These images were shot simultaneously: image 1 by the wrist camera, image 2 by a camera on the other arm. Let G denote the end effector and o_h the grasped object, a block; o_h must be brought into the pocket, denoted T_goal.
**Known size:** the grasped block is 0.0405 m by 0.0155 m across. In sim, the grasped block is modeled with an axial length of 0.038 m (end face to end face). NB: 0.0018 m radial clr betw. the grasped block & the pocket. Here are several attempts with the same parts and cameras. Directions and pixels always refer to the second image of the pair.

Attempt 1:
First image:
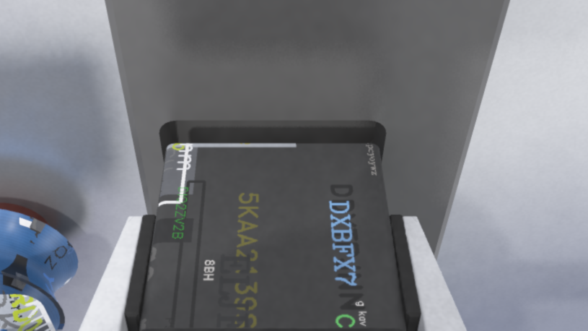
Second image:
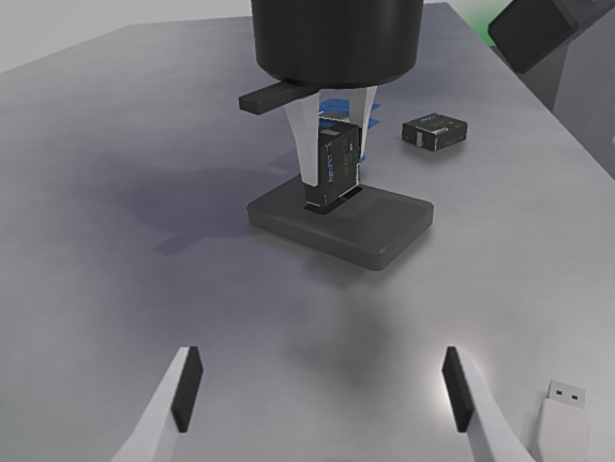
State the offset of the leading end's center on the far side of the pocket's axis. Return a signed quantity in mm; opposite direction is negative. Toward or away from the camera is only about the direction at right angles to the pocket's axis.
0.0
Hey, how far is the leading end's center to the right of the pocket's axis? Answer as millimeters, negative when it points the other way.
0.0
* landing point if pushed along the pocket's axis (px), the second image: (334, 198)
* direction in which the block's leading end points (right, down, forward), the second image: [0.07, 0.78, 0.62]
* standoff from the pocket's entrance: 4.2 mm

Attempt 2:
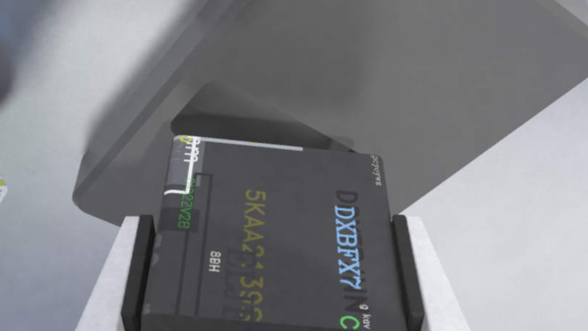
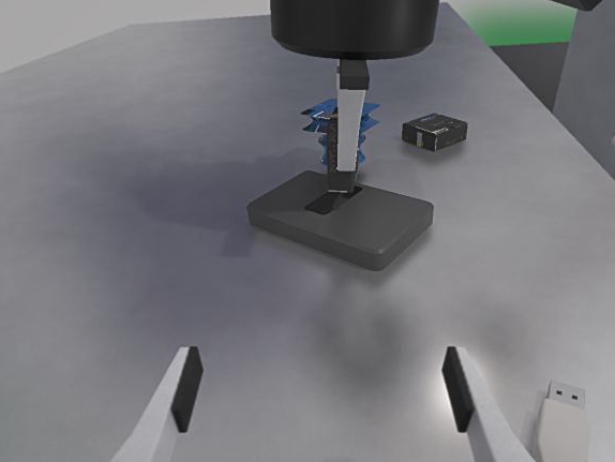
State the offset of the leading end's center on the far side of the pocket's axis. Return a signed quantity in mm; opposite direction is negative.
-0.2
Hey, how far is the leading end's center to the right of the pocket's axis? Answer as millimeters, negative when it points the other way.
6.9
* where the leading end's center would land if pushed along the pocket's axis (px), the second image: (344, 197)
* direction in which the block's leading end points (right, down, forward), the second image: [0.03, 0.79, 0.61]
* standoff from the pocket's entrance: 13.5 mm

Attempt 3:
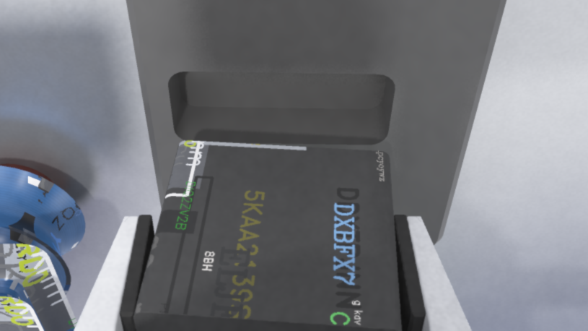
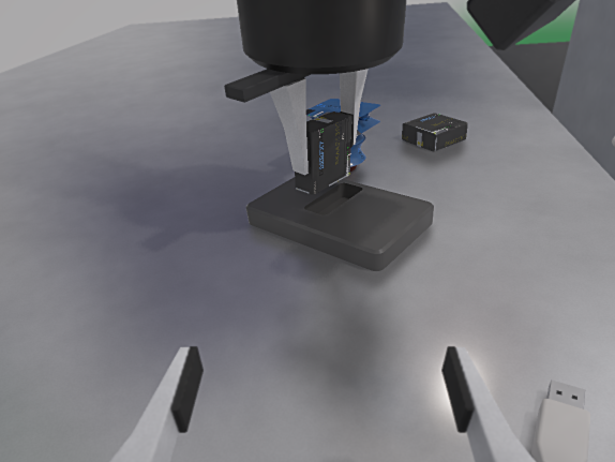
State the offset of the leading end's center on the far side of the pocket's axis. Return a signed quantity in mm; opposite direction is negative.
4.4
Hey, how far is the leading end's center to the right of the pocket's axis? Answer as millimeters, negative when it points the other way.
-6.2
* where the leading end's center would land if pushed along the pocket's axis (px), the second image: (324, 195)
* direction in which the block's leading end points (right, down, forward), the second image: [0.00, 0.79, 0.61]
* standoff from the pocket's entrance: 10.4 mm

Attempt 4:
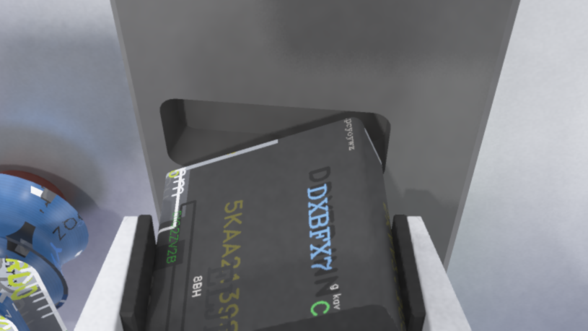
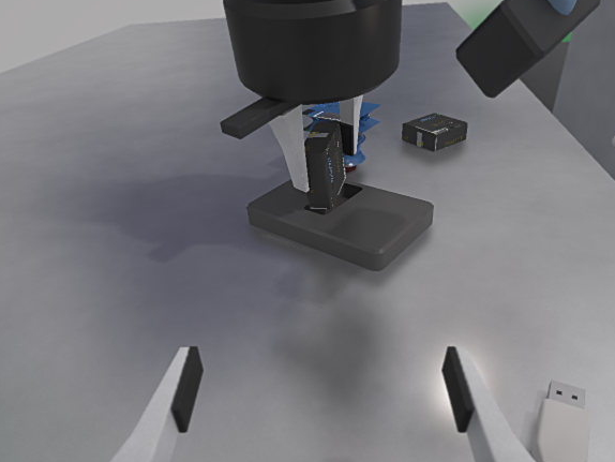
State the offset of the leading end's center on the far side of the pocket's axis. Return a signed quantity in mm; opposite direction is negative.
2.6
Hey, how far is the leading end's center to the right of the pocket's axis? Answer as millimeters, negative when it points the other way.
-3.5
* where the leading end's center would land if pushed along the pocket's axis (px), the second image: (328, 196)
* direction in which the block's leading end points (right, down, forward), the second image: [0.15, 0.71, 0.69]
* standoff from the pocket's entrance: 3.8 mm

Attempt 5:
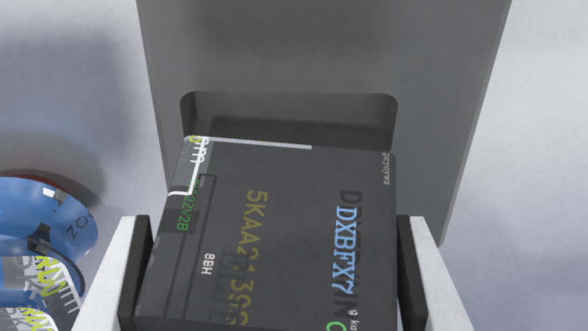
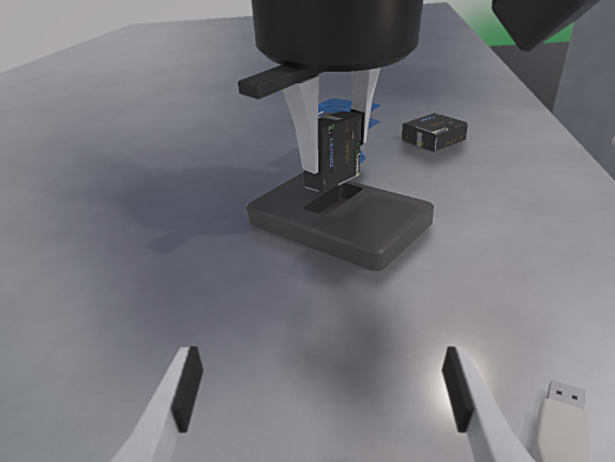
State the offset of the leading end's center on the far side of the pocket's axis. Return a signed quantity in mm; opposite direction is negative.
0.0
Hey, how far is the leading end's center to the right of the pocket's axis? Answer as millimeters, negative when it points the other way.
0.0
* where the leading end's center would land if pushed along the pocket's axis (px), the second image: (334, 198)
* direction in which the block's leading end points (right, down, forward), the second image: [0.01, 0.83, 0.56]
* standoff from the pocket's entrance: 12.2 mm

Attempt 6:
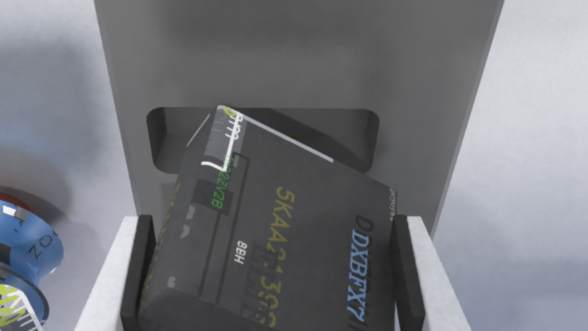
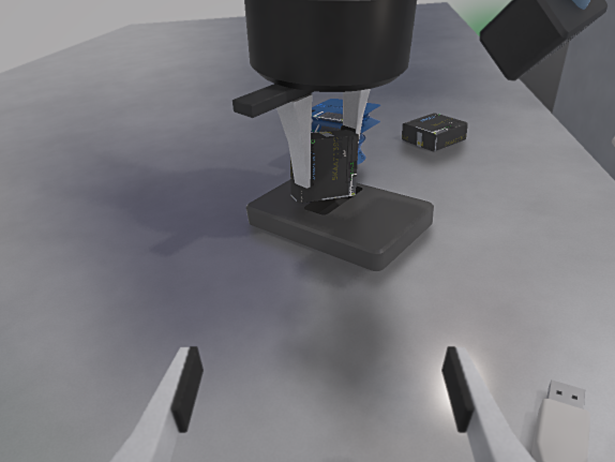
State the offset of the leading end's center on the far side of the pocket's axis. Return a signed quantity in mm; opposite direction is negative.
-2.0
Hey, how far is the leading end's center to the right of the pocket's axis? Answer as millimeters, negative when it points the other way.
-6.8
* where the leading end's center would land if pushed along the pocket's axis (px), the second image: (323, 200)
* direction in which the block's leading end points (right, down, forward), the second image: [-0.02, 0.85, 0.53]
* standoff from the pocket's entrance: 3.5 mm
